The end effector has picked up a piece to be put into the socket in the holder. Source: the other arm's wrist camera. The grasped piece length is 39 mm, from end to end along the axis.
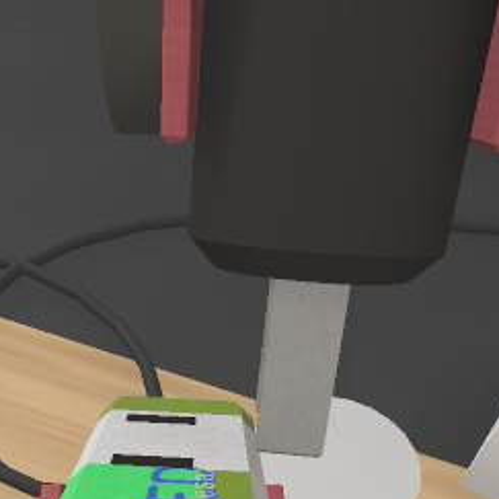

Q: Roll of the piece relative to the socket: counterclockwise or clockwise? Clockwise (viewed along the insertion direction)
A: clockwise

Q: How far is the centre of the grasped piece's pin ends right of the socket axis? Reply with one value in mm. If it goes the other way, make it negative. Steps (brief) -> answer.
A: Tip at (285, 432), socket at (157, 438)
Gap along the axis ≈ 0.2 mm
Pushed straight in, it lands at (285, 434)
Its miss has a component of 127.2 px right
Scale that way ≈ 9.86 px/mm
Offset = 127.2 / 9.86 = 12.9 mm
Answer: 12.9

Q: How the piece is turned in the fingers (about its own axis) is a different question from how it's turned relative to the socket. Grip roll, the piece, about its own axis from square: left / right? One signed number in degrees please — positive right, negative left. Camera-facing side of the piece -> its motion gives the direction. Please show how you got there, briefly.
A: Across its tip, its midline runs from (254, 429) to (316, 435)
Square in the fingers, that would run from (254, 429) to (316, 435)
So it's rolled about 0°
Answer: 0

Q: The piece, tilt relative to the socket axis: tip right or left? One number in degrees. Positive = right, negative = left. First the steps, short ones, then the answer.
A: Tip at (285, 432)
30 mm back along its center line: (331, 101)
If it were straight, that would be at (321, 101)
The difference has a component of 9.6 px right
At about 11.79 px/mm, that's 9.6 / 11.79 = 0.8 mm
Its tail end leans asin(0.8 / 30) = 2° that way, so its tip points left
Answer: -2

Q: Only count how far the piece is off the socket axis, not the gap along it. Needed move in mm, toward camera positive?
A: 3.8 mm

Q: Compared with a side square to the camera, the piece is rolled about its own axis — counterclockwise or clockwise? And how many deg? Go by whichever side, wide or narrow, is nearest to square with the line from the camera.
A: 5 degrees counterclockwise
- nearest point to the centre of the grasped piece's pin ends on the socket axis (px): (157, 436)
